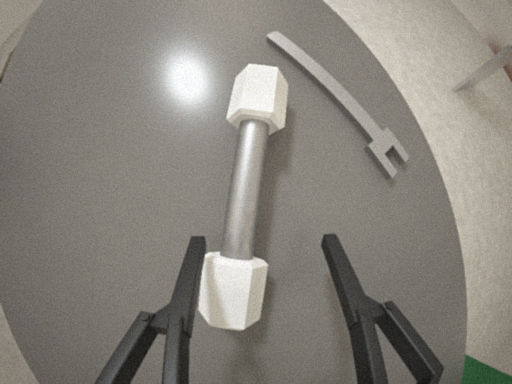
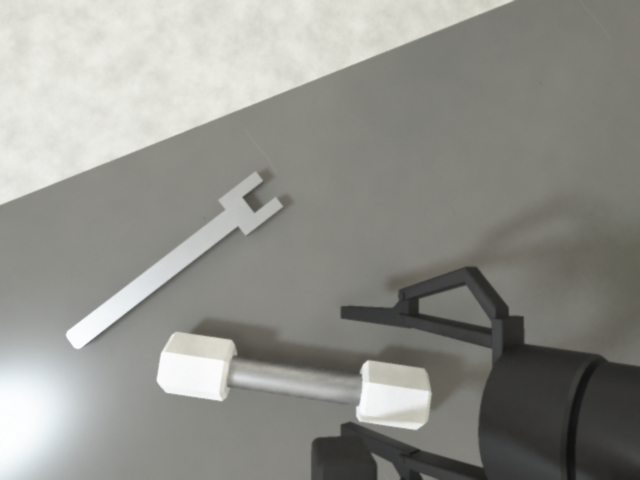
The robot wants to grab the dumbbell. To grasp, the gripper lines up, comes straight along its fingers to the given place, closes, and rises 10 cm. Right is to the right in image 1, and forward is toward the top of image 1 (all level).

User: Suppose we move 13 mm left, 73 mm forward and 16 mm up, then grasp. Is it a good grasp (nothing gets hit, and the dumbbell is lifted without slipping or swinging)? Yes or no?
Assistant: No

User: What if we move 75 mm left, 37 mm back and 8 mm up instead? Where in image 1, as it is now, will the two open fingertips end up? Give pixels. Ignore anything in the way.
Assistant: (106, 285) and (205, 299)

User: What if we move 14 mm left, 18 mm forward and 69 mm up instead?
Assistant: (129, 202) and (349, 202)

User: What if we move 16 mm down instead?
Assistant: (210, 240) and (314, 238)

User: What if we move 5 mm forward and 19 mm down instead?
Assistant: (211, 233) and (313, 232)

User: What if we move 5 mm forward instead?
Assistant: (206, 233) and (322, 232)

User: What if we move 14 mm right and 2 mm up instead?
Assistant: (226, 242) and (341, 238)

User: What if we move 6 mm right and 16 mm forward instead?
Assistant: (215, 216) and (329, 214)
